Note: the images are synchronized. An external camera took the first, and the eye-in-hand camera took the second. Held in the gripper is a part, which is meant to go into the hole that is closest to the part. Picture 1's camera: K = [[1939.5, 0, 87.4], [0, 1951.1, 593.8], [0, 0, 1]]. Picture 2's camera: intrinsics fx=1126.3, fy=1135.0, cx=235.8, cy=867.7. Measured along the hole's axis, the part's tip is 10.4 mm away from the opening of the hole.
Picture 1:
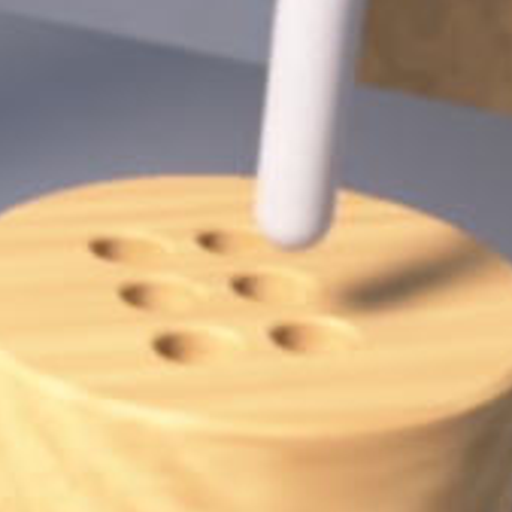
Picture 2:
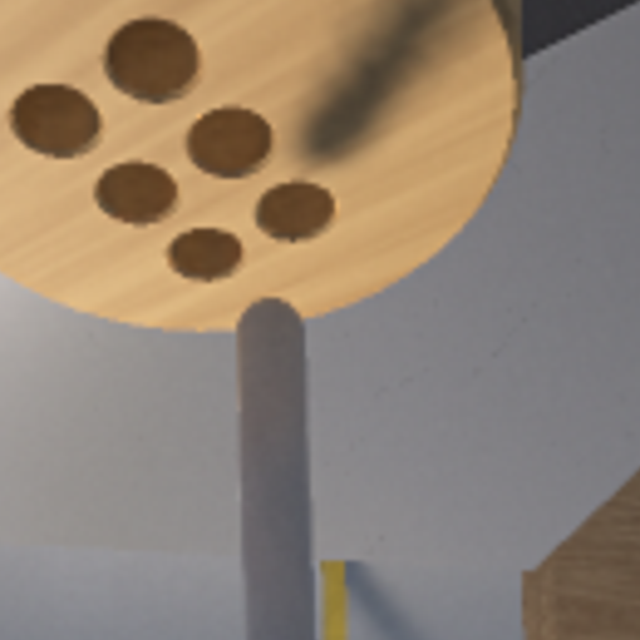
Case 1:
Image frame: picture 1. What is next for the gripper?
Move the part 3.6 mm right and 1.1 mm away from the camera. Then guide it straight in.
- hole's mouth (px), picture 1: (314,335)
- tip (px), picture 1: (290,248)
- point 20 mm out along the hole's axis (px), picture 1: (334,162)
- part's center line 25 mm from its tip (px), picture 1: (318,17)
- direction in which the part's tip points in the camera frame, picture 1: [-0.06, 0.83, 0.56]
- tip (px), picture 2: (269,303)
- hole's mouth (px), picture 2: (296,212)
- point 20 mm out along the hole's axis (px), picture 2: (298,369)
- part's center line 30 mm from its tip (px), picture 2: (277,543)
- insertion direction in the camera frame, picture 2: [-0.01, -0.99, 0.11]
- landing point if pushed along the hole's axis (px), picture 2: (268,223)
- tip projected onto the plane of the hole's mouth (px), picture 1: (280,336)
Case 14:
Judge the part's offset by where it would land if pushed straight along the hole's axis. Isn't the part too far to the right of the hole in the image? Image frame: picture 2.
No
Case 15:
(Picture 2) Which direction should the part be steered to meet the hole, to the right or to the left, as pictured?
It should be steered to the right.
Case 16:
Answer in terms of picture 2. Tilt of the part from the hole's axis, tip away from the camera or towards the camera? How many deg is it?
towards, 1°
